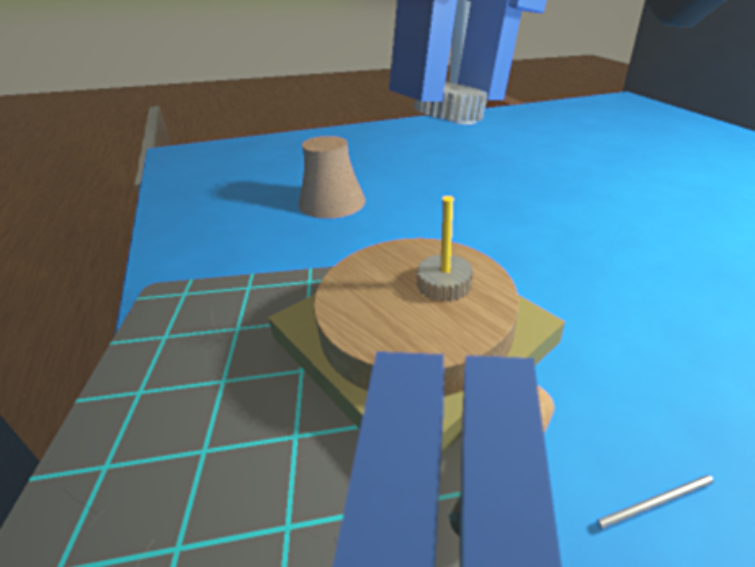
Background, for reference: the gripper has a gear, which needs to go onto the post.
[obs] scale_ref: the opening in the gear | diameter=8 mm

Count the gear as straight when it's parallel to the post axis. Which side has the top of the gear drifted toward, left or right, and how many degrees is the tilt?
Right, 7°

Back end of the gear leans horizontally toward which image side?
Right

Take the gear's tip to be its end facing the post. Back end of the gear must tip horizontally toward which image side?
Left

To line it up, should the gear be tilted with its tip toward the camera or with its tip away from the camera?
Tilt it 5° with its tip away from the camera.
